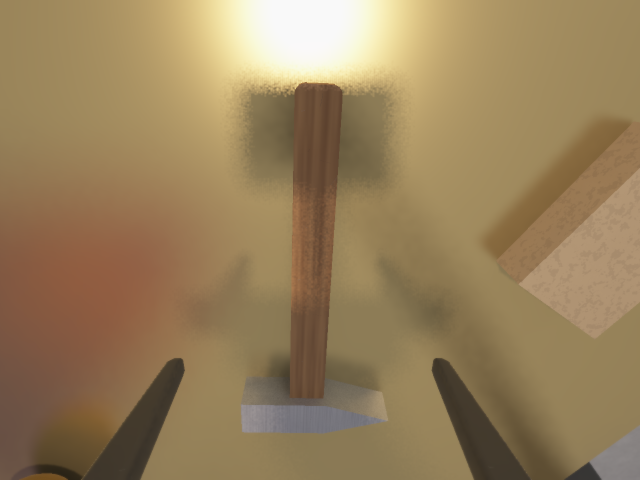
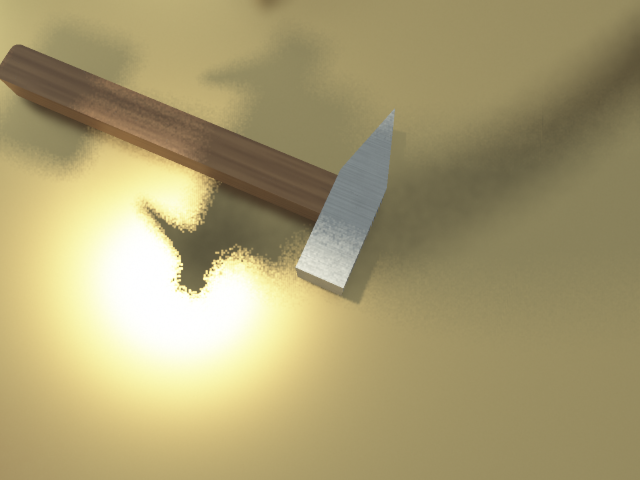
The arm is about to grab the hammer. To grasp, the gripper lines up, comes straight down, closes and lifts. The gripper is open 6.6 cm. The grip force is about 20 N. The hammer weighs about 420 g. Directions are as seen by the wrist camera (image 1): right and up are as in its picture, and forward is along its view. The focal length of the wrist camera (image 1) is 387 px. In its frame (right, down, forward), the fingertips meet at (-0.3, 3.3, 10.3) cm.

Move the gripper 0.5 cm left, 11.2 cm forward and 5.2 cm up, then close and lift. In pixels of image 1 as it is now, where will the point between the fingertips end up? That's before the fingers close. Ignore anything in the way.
(305, 206)

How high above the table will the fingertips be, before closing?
0.7 cm

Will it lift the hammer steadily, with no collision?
No
